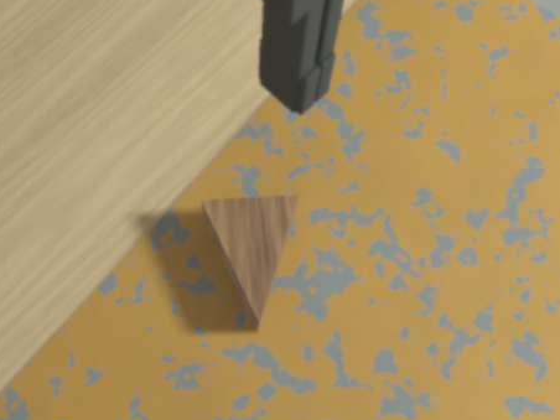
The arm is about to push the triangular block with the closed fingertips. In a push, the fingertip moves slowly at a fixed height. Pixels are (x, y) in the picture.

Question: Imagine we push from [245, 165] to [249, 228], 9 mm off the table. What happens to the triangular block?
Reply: It slides along with almost no turn.
